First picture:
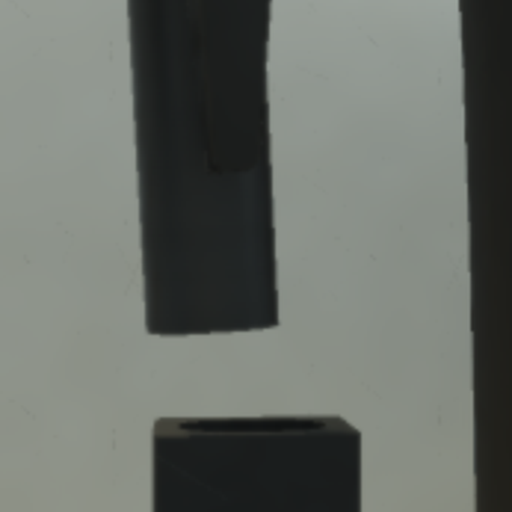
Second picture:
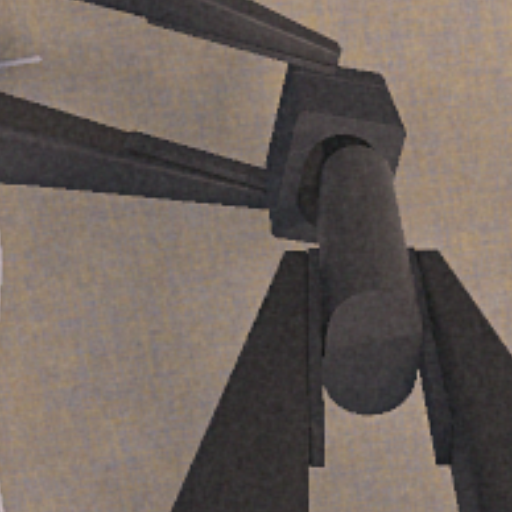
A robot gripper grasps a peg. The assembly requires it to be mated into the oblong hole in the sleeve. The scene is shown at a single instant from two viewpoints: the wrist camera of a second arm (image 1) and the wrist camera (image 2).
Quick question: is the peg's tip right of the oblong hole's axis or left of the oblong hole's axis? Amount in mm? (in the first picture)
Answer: Left, 5 mm
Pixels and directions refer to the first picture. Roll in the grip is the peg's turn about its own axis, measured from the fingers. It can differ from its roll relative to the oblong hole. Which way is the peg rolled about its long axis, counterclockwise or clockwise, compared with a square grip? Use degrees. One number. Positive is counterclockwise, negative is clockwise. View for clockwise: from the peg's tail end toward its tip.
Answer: -6.2
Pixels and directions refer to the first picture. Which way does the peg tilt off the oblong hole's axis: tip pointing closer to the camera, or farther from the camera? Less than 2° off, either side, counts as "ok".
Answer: Farther
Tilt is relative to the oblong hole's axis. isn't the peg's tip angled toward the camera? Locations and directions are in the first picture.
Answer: no
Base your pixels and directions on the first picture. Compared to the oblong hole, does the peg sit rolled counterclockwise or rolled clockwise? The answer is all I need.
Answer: Counterclockwise
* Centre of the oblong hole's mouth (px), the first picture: (251, 425)
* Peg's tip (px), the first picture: (212, 327)
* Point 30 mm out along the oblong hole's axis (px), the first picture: (249, 173)
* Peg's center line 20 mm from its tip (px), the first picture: (203, 159)
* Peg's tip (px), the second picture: (354, 194)
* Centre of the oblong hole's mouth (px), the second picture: (337, 183)
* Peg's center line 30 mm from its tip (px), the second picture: (366, 304)
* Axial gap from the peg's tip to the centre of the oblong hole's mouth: 12 mm
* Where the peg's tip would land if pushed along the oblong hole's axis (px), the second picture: (344, 158)
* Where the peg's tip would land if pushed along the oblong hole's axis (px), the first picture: (213, 425)
